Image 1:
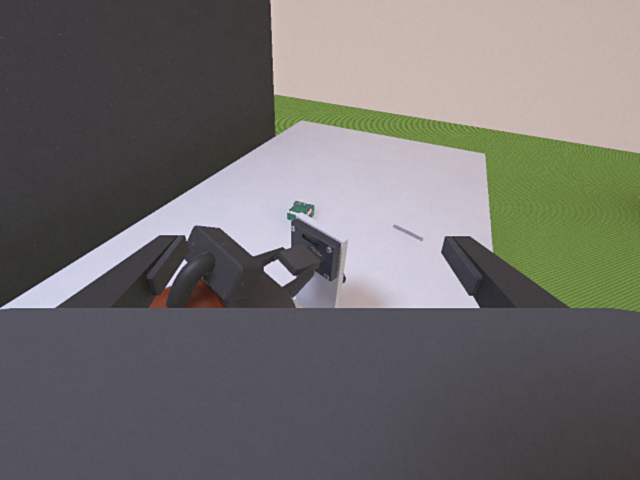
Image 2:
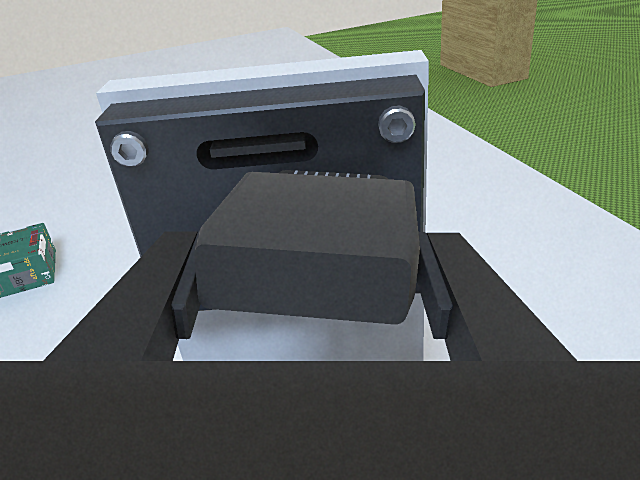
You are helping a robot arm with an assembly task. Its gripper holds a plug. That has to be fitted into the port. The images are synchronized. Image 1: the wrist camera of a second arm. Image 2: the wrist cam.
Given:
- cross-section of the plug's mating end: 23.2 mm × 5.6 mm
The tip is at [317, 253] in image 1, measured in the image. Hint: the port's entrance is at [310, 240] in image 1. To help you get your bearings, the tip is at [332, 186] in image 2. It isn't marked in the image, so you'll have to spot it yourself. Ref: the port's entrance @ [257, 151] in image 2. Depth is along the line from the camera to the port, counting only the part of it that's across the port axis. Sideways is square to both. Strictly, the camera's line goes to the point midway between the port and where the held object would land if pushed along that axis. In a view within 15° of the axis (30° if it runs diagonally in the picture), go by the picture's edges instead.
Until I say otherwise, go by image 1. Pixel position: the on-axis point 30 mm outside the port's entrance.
[289, 253]

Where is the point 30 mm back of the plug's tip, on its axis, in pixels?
[294, 261]

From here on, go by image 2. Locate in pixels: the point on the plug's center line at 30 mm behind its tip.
[311, 251]

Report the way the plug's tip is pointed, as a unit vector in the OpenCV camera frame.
[0.12, -0.41, 0.90]

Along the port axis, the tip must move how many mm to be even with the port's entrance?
3.4 mm

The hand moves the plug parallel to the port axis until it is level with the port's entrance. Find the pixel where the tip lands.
[332, 177]

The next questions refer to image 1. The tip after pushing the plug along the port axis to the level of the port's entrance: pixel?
[319, 251]

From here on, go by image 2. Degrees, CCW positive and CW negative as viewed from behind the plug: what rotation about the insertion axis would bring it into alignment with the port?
6°

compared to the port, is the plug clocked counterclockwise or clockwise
clockwise

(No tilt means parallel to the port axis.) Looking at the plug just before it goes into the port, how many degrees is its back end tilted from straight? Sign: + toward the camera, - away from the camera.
+8°

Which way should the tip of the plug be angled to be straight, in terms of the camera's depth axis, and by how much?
Toward the camera, 8°

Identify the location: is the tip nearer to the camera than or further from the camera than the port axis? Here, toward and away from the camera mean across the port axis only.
Further

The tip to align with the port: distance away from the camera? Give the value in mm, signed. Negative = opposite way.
-4.7

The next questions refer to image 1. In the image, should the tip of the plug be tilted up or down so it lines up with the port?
up

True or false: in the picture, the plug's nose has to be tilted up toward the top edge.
True
